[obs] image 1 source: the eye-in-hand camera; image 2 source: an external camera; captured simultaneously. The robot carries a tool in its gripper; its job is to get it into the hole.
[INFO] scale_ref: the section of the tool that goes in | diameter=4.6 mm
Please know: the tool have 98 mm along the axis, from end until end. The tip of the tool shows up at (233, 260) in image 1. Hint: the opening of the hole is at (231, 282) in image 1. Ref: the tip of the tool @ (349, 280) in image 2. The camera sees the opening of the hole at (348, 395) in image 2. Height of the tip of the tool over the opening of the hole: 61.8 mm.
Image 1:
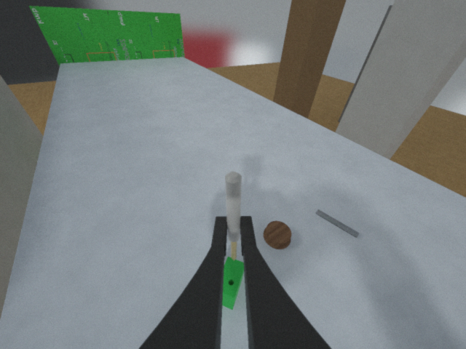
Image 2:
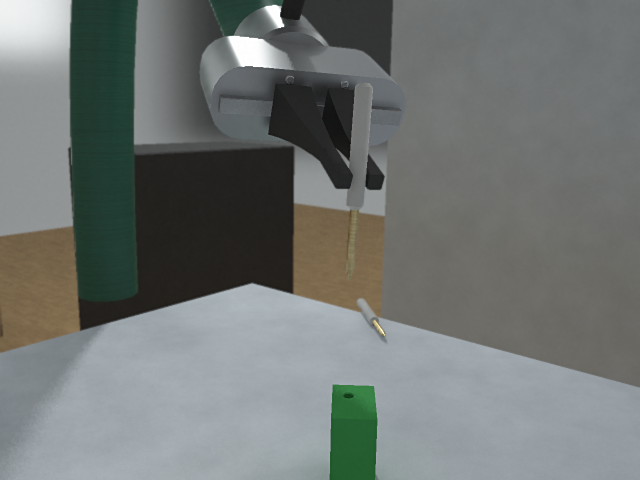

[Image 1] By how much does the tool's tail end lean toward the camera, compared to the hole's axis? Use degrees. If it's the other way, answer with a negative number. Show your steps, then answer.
If it were straight, the tool would be seen about 24° from end-on
It's seen about 24° from end-on
Its tail end leans 24 - 24 = 0°
So: 0
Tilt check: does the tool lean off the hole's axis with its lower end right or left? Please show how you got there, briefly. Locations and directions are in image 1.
Lower end at (233, 260)
50 mm back along its center line: (233, 227)
If it were straight, that would be at (237, 227)
The difference has a component of 3.8 px left
At about 1.47 px/mm, that's 3.8 / 1.47 = 2.6 mm
Its tail end leans asin(2.6 / 50) = 3° that way, so its lower end points right
So: right
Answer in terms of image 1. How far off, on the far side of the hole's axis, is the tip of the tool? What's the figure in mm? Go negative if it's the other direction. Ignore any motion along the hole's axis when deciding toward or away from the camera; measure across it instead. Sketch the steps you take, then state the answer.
Image 1: lower end at (233, 260), hole at (231, 282)
Image 2: lower end at (349, 280), hole at (348, 395)
Let g be the gap along the axis, d the offset away from image 1's camera, and s the offset to the right in image 1
s ≈ 0.3 mm
In image 1 it looks 16.4 mm out along the axis: 0.32 g + 0.95 d = 16.4
In image 2 it looks 57.1 mm out along the axis: 0.9 g - 0.42 d - 0.11 s = 57.1
Solving: g = 61.8 mm, d = -3.6 mm
So: -3.6
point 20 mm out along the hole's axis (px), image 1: (231, 275)
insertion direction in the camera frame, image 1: [-0.05, 0.75, 0.66]
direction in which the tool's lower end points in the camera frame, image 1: [0.01, 0.75, 0.66]
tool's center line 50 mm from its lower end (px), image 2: (356, 182)
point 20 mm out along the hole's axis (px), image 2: (349, 359)
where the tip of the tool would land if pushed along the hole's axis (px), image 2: (346, 392)
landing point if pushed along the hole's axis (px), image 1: (231, 286)
